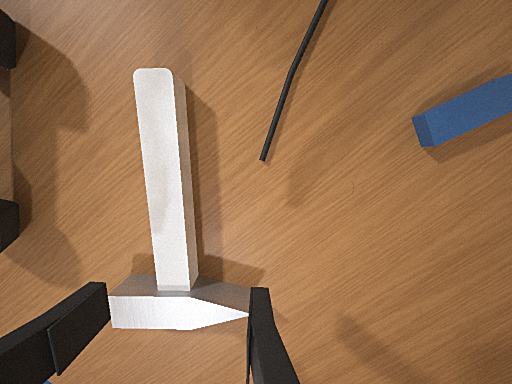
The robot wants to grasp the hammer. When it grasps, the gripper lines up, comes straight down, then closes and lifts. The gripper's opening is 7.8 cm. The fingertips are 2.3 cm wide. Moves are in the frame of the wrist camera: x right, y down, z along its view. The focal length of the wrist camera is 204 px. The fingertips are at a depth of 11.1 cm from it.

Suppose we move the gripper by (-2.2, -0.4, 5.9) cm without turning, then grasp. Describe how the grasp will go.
It's held firmly, and lifts cleanly.

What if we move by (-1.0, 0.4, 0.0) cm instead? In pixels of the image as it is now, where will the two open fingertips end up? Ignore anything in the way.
(90, 307) and (231, 313)

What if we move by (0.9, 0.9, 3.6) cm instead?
(157, 287) and (264, 290)

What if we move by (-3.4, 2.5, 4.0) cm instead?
(102, 305) and (206, 309)

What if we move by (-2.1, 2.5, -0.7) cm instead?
(57, 357) and (208, 363)
